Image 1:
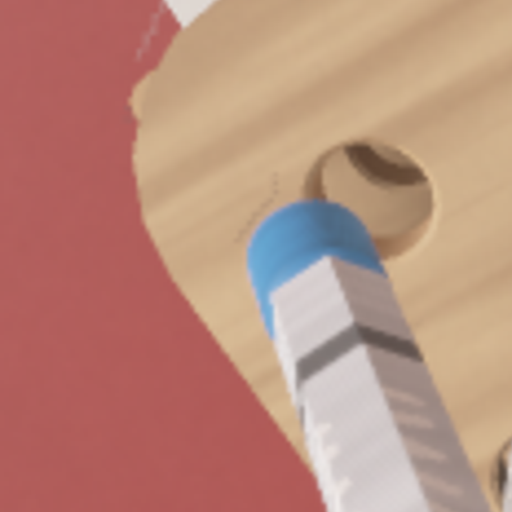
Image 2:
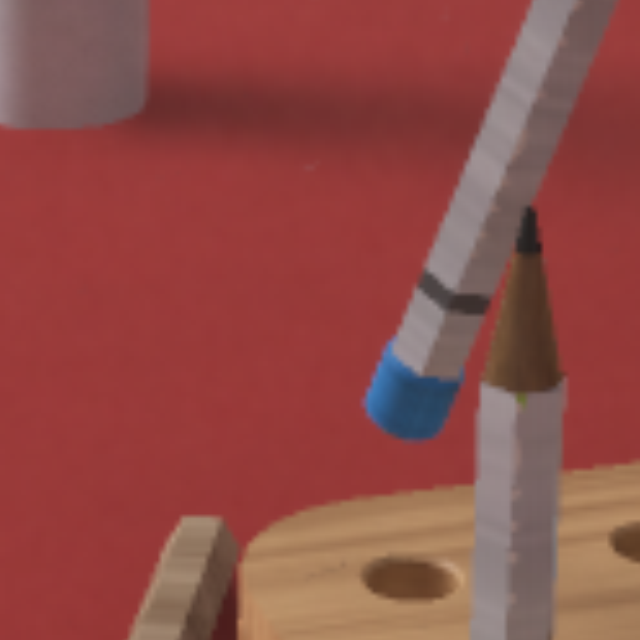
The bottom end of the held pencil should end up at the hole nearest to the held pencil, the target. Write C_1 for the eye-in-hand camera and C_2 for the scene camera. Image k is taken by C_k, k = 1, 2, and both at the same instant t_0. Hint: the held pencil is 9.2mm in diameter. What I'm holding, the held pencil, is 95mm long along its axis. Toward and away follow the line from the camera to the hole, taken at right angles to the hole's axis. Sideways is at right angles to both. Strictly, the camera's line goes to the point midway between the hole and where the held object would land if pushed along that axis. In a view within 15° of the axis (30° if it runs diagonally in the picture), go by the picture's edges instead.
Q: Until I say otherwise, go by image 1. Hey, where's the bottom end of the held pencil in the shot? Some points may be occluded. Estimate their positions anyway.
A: (307, 249)
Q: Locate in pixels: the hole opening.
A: (371, 204)
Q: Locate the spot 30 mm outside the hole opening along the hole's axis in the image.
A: (310, 339)
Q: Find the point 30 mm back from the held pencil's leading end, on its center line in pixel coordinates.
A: (396, 483)
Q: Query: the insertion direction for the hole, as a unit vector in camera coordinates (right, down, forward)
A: [0.00, -0.36, 0.93]
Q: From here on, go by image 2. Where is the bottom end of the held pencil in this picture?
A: (401, 419)
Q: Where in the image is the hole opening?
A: (412, 577)
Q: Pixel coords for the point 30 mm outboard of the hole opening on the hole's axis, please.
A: (419, 327)
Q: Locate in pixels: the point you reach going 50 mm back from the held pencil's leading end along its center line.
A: (553, 54)
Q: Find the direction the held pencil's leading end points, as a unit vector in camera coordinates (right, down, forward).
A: [-0.33, 0.82, 0.48]
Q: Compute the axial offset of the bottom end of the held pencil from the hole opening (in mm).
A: 18.0 mm
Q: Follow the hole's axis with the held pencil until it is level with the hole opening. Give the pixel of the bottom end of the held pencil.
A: (397, 566)
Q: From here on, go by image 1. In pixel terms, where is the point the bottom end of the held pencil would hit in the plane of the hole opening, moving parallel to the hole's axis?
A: (344, 178)
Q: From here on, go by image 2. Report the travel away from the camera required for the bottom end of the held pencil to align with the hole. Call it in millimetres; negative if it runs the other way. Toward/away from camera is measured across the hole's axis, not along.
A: -2.6
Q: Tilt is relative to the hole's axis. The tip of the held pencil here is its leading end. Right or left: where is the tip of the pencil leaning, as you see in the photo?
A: left
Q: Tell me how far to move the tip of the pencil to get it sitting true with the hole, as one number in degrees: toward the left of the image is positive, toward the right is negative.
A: -17°
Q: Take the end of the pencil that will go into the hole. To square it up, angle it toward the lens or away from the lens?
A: Toward the lens
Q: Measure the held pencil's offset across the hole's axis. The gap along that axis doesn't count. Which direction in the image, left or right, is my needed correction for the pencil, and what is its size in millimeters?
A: Right, 1.7 mm
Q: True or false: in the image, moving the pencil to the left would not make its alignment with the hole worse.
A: False
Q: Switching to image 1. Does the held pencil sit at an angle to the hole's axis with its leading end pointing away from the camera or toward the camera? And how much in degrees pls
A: 0 deg
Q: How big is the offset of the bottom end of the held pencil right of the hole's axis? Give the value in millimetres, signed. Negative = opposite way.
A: -2.9
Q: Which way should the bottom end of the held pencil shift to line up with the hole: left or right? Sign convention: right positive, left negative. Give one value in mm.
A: 2.9
